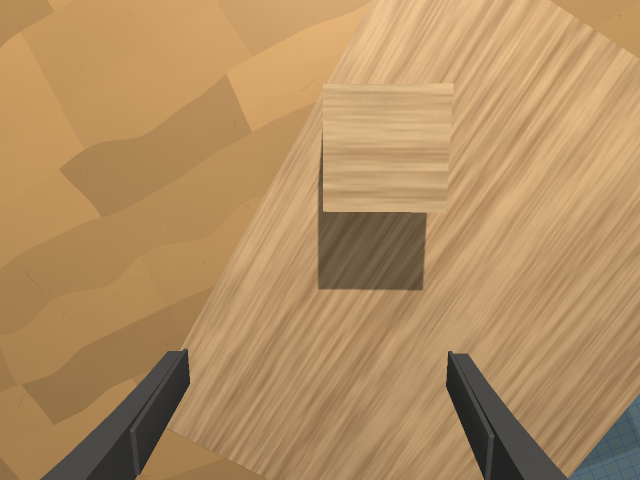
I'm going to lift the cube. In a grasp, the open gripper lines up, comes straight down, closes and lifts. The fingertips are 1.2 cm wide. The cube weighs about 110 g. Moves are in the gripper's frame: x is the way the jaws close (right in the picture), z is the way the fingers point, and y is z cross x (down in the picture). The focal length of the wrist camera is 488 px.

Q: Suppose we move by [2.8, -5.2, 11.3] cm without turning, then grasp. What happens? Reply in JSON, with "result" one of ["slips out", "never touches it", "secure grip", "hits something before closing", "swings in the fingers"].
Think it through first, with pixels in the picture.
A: Open fingertips: [303, 162] and [460, 161]
Their height above the table: 3.8 cm
Way in: clear.
The fingers overlap it by 2.0 cm from their tips.
Width at the pads: 5.7 cm
Once gripped, the pads press on it head-on.
Weight: about 110 g
Center of mass: [380, 146], 0.7 cm horizontally from the middle of where it's gripped
The pads can hold that.
Answer: {"result": "secure grip"}

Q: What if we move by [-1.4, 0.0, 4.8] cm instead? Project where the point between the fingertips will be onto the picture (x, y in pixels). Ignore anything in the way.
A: [285, 308]

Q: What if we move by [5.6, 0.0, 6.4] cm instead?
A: [453, 294]

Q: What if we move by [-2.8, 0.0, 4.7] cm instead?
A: [249, 308]

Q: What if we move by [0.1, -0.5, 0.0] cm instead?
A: [319, 352]
